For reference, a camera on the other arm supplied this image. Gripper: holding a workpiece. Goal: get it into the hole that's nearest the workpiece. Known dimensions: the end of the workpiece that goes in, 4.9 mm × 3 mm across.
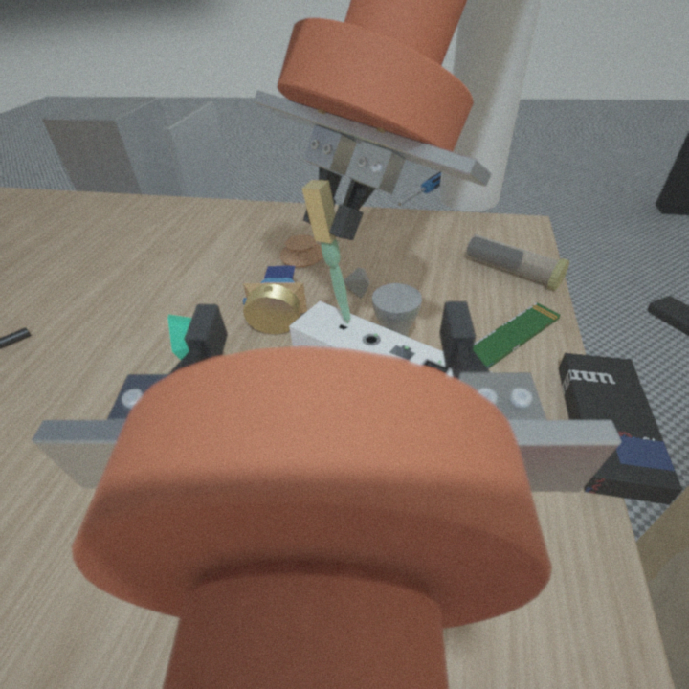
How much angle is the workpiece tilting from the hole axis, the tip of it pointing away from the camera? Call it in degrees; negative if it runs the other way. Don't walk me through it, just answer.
+1.4
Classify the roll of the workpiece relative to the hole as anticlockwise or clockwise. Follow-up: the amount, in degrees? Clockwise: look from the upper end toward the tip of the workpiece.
Can't tell exactly from this view: probably between 28.0° clockwise and 16.0° anticlockwise. A closer look or another angle would help.
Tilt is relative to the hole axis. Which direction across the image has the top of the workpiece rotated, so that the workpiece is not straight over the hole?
Left
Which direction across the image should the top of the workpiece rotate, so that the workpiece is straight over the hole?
Right
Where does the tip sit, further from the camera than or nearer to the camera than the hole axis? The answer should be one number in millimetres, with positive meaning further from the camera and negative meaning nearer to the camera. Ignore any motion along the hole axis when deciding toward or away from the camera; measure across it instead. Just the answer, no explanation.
+3.6
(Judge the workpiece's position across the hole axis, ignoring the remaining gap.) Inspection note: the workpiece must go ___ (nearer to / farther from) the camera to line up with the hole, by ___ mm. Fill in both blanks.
Nearer to, 3.6 mm
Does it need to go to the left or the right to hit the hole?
left
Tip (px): (346, 319)
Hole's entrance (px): (342, 327)
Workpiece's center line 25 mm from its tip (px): (338, 284)
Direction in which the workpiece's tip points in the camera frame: [0.18, 0.71, 0.68]
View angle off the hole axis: 49.9°
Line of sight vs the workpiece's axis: 50.0°
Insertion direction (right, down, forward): [0.05, 0.74, 0.67]
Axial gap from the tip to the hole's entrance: 3.1 mm
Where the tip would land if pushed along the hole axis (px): (346, 323)
